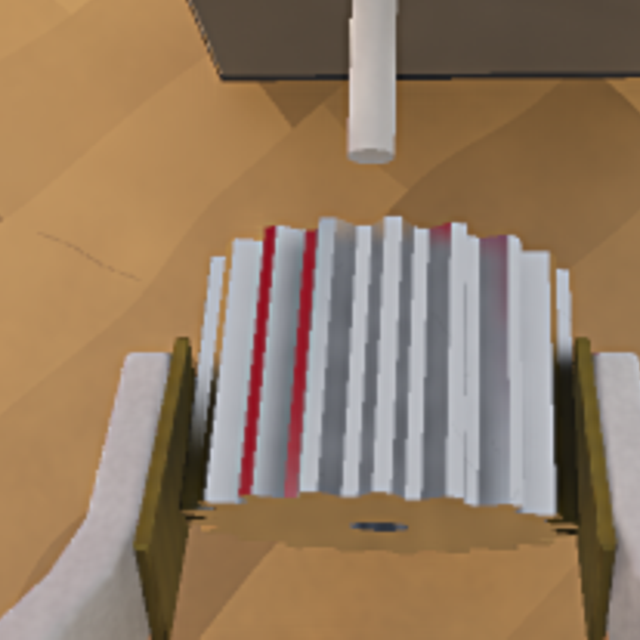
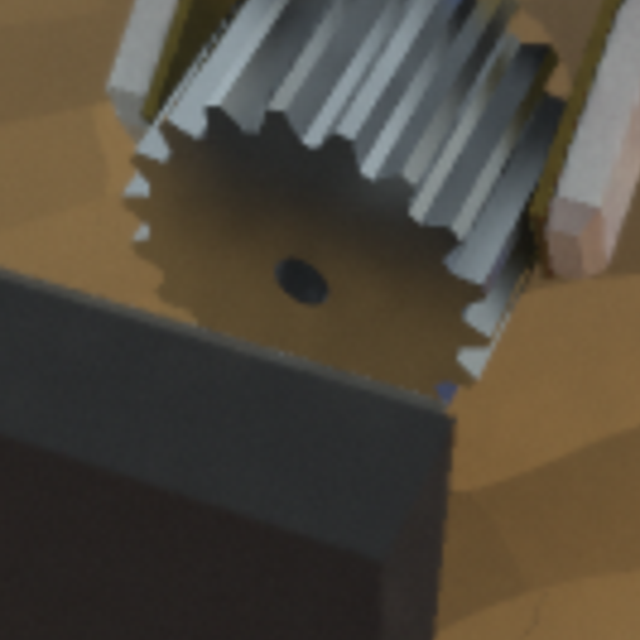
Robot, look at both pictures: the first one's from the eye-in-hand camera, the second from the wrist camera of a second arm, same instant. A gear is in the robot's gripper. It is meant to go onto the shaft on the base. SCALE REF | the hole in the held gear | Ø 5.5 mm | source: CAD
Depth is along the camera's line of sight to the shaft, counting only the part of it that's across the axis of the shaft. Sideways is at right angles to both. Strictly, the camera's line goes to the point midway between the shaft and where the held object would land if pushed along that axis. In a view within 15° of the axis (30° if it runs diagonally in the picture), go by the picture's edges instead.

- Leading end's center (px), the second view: [301, 282]
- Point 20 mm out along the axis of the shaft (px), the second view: [354, 231]
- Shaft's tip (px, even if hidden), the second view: [265, 383]
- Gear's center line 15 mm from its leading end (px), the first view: [383, 437]
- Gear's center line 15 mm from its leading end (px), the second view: [368, 169]
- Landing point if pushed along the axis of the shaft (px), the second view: [243, 380]
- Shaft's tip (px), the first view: [371, 156]
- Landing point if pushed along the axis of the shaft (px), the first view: [391, 158]
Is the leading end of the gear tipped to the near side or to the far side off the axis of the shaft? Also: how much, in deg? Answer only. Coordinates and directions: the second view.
Far side, 4 degrees
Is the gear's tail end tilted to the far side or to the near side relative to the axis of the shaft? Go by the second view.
Near side
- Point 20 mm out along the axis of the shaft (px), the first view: [366, 353]
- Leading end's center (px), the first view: [389, 279]
